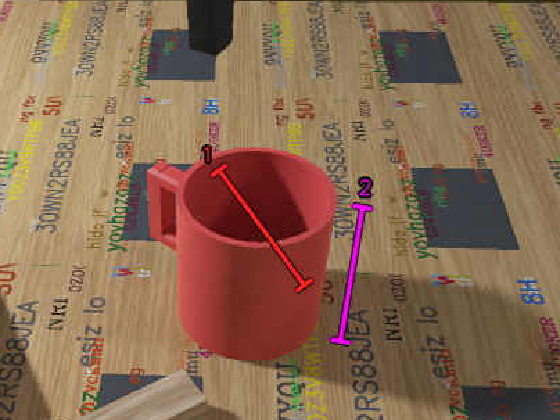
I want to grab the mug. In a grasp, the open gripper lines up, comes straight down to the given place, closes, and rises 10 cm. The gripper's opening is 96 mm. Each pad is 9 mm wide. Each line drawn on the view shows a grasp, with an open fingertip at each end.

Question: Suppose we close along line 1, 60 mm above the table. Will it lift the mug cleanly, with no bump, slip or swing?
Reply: Yes.
